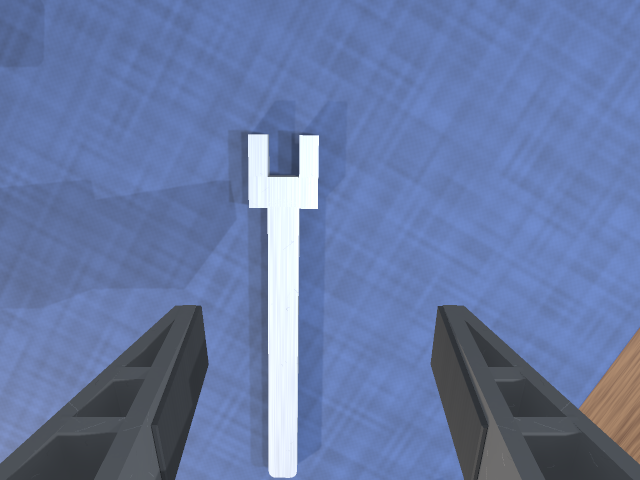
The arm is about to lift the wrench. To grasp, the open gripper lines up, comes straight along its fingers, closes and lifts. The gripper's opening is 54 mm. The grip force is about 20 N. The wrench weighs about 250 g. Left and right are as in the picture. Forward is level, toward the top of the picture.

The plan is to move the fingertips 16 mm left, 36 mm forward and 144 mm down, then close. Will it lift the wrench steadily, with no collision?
Yes

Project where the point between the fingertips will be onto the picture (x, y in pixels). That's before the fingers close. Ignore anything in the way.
(288, 157)

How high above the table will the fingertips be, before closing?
7 mm
